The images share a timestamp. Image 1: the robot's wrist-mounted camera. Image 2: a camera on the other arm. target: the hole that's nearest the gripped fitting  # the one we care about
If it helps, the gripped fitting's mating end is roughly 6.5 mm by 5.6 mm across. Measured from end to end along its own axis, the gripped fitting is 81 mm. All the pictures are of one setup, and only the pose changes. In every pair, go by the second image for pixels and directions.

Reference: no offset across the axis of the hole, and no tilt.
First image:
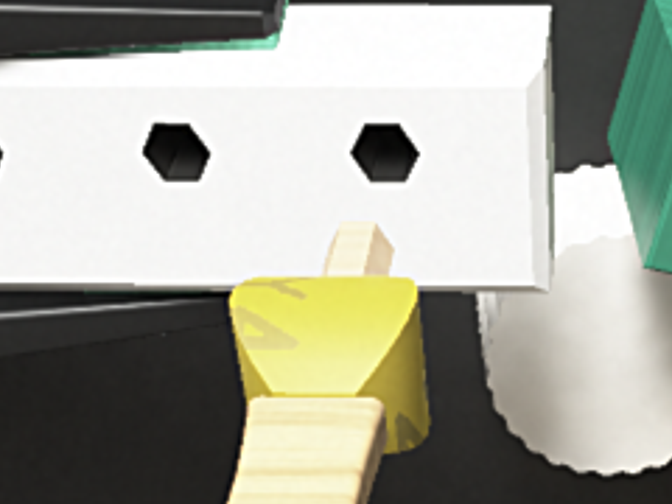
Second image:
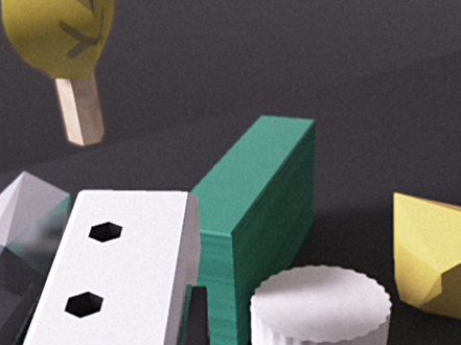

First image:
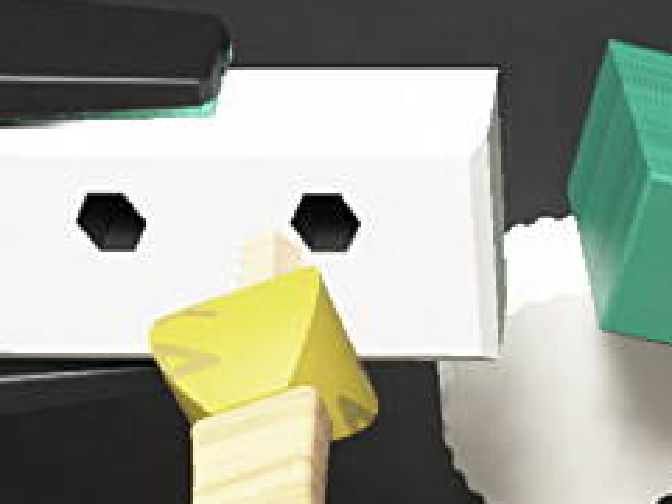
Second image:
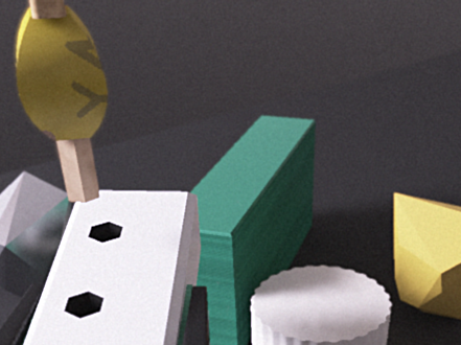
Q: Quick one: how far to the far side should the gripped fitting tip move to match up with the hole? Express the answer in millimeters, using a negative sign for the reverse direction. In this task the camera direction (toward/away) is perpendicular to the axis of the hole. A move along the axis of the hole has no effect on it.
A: 3.0
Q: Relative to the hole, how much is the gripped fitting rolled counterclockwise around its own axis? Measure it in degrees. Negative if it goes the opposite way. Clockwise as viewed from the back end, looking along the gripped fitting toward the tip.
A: 16.1
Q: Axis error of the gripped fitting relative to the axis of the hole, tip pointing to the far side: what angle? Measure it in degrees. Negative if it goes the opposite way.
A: -7.7
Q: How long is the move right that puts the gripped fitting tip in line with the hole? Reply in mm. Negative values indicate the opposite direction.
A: 2.6
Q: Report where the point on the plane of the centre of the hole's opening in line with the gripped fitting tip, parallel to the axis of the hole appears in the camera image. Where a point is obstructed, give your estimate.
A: (94, 242)

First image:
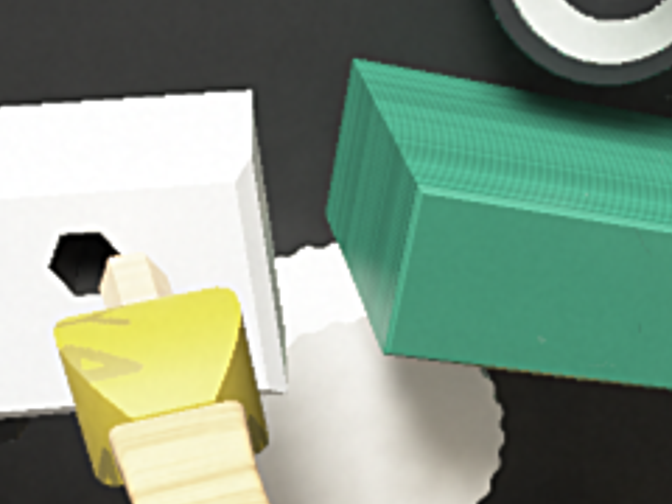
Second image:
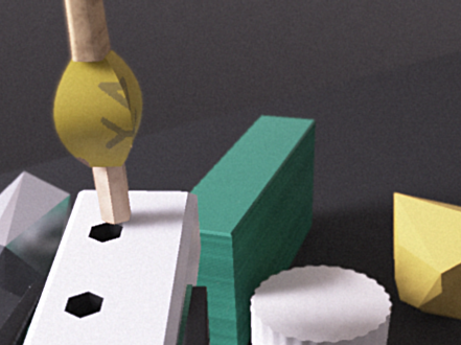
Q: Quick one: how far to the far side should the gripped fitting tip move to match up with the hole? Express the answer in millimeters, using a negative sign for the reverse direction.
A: -3.4
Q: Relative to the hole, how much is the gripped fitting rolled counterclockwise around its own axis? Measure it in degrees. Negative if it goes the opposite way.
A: 2.6
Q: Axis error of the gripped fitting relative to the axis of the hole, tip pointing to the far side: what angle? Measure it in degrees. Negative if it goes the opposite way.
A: -10.0
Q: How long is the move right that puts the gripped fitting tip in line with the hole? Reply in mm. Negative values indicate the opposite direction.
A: -2.7
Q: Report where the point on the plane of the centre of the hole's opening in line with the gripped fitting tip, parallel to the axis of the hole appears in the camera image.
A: (117, 220)
